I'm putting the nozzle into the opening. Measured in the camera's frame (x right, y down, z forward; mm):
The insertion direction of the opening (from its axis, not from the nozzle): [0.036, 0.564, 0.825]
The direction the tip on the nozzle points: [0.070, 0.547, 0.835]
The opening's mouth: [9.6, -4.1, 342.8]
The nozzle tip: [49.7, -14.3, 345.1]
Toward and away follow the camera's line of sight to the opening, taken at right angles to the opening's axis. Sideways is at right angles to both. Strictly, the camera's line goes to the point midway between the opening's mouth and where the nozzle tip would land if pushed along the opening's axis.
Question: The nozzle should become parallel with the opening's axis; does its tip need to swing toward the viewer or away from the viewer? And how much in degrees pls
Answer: toward, 1°

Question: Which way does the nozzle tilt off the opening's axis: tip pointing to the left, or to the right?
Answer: right

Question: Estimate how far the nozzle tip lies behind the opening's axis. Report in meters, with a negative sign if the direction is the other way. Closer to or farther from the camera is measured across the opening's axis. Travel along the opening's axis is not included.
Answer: +0.0136

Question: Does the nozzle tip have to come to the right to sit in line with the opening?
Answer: no
